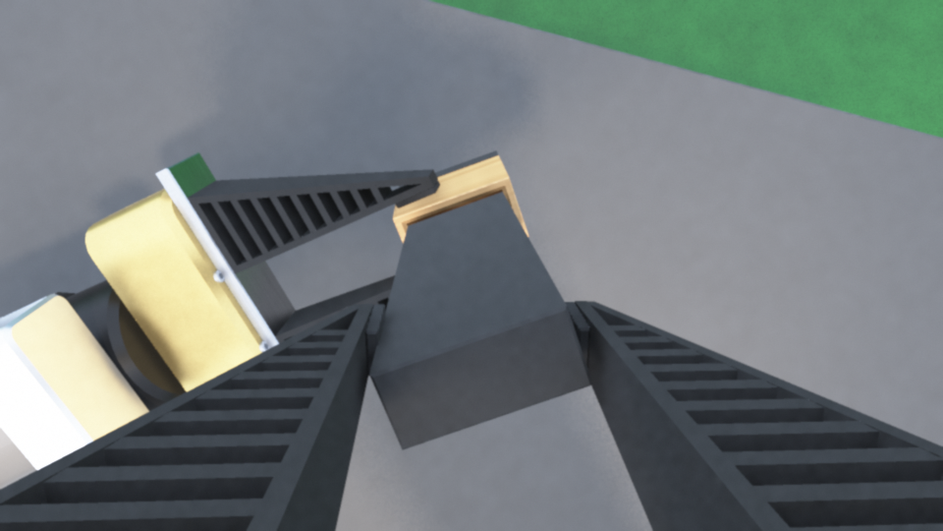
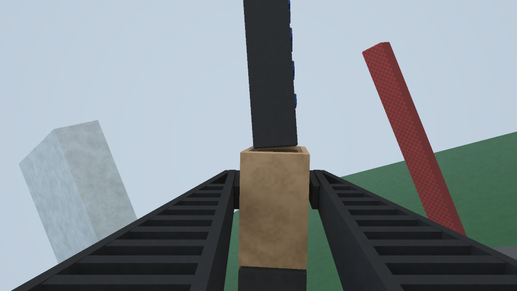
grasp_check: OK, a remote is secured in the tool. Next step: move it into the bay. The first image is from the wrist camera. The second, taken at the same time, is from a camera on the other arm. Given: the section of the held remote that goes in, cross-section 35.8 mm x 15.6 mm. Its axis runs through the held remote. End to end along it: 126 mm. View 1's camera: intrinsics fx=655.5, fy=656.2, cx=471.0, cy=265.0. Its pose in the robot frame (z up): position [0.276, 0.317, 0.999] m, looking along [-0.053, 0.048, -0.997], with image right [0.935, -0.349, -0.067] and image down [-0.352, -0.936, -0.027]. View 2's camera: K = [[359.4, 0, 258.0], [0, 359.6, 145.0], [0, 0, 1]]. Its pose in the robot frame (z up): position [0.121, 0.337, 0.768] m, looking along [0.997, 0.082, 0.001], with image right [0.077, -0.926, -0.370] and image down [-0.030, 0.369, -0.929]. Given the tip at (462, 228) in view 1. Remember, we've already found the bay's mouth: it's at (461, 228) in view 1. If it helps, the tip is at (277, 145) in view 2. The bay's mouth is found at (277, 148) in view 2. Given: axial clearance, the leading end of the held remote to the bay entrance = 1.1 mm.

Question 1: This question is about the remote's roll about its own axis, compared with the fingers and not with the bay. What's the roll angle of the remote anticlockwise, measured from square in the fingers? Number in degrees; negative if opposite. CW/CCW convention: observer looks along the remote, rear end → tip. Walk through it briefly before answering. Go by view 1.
Across its tip, its midline runs from (417, 245) to (508, 212)
Square in the fingers, that would run from (413, 229) to (510, 228)
So it's rolled about 20° anticlockwise
Final answer: 20
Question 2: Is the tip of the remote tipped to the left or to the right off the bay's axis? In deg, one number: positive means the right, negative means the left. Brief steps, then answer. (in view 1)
Tip at (462, 228)
50 mm back along its center line: (467, 265)
If it were straight, that would be at (469, 280)
The difference has a component of 0.3 px to the left
At about 3.49 px/mm, that's 0.3 / 3.49 = 0.1 mm
Its rear end leans asin(0.1 / 50) = 0° that way
Final answer: 0
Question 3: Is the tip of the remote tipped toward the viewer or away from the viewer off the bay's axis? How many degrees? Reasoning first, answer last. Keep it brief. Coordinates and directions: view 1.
If it were straight, the remote would be seen about 17° from end-on
It's seen about 12° from end-on
Its rear end leans 17 - 12 = 5° toward the viewer, so its tip points away from the viewer
Final answer: 5° away
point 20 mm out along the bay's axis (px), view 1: (464, 246)
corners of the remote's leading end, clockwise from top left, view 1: (409, 226), (501, 193), (514, 231), (424, 263)
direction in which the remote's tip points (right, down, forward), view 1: [-0.04, -0.26, 0.96]
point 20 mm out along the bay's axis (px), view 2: (278, 98)
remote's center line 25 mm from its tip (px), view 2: (273, 83)
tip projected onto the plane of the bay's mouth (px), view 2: (277, 148)
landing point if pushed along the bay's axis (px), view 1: (462, 228)
